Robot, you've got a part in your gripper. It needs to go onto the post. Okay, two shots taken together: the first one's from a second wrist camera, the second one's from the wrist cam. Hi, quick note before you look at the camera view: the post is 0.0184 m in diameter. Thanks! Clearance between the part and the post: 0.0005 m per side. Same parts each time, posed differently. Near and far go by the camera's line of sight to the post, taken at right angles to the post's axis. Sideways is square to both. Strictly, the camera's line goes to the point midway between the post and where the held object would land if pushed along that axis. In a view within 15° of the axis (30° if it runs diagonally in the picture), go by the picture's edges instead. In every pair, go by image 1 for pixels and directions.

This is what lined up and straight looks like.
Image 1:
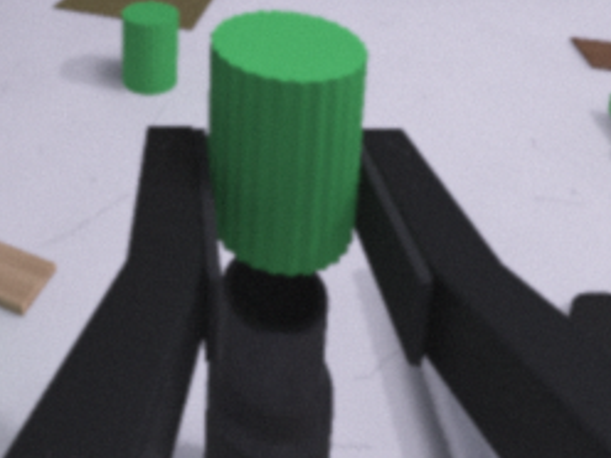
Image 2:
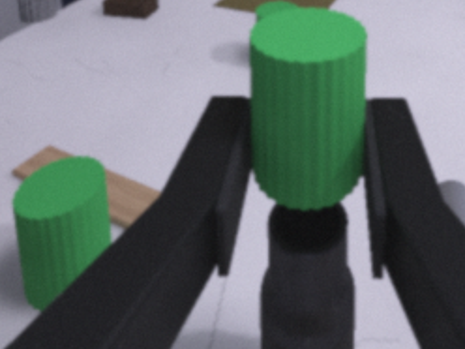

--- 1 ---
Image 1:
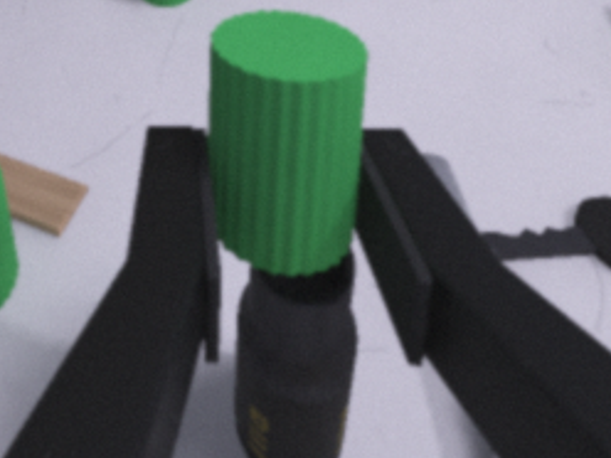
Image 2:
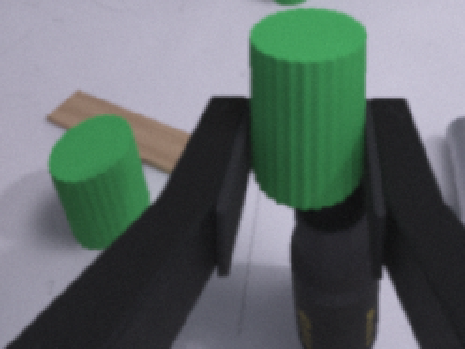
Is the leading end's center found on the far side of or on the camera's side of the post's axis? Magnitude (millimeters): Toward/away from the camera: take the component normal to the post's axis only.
Camera's side, 2 mm

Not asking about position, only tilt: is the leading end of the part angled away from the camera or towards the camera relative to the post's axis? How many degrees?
Towards, 12°

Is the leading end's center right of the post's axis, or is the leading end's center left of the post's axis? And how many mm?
Left, 5 mm

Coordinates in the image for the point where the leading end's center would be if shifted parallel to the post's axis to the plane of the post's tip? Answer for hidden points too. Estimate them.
(275, 260)

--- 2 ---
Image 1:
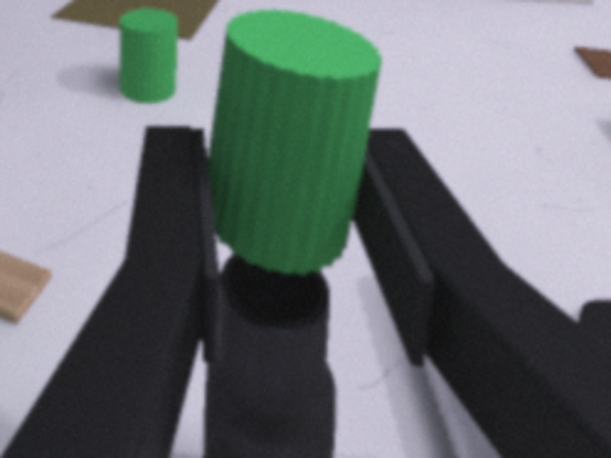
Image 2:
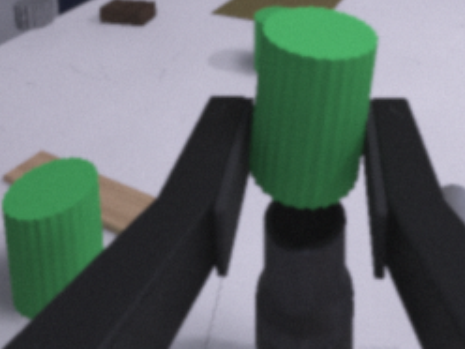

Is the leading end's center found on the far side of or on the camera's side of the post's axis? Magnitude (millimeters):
Far side, 2 mm

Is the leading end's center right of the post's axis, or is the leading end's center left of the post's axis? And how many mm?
Left, 1 mm

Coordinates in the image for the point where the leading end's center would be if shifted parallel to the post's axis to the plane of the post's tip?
(270, 273)

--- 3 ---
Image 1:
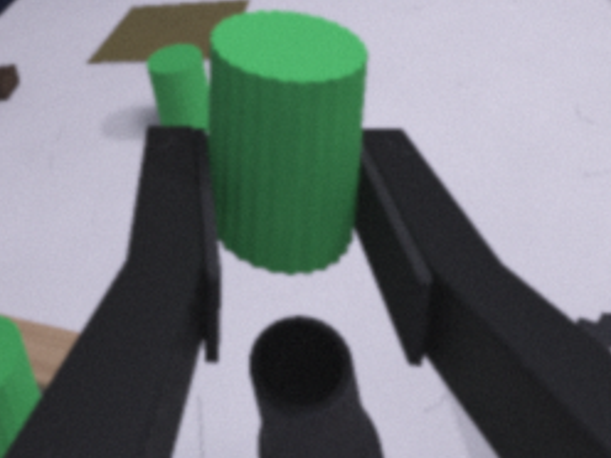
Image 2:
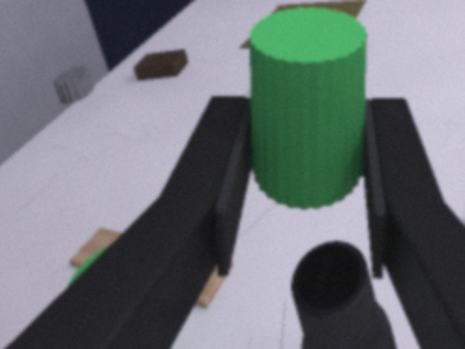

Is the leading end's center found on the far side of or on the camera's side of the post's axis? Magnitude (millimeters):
Far side, 1 mm

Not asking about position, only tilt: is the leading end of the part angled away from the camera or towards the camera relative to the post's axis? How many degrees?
0°

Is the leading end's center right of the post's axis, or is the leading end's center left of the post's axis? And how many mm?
Right, 2 mm

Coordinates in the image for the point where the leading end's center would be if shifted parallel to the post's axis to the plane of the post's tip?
(308, 355)

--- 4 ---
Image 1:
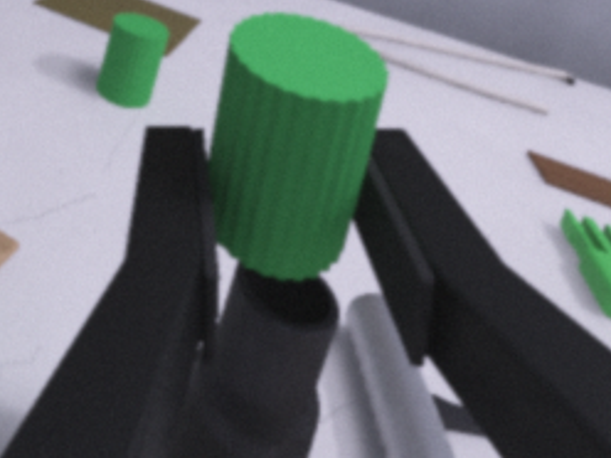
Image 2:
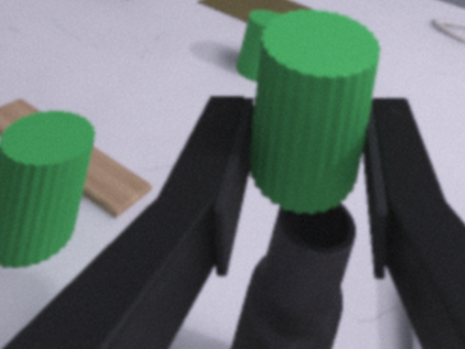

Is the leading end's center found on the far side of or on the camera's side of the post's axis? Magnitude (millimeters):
Camera's side, 3 mm

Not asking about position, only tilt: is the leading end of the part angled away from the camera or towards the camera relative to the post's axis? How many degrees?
Away, 11°

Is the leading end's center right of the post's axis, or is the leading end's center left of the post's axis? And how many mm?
Left, 6 mm

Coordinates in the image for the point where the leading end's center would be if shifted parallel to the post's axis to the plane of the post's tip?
(251, 279)

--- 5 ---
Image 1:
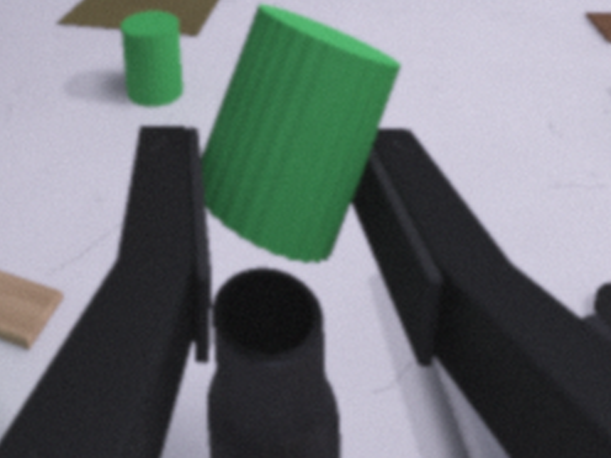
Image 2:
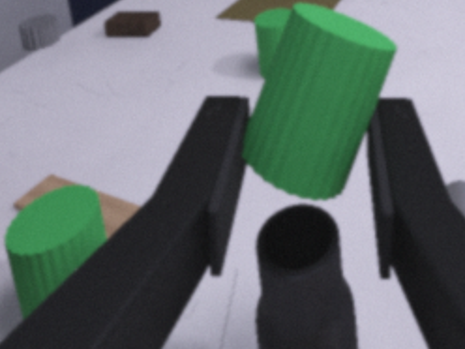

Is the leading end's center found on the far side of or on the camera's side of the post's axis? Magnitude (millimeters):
Far side, 3 mm

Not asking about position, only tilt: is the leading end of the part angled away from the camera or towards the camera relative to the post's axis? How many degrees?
Towards, 16°

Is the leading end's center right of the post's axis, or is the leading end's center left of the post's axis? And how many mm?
0 mm

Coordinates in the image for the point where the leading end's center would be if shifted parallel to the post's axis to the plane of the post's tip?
(265, 293)
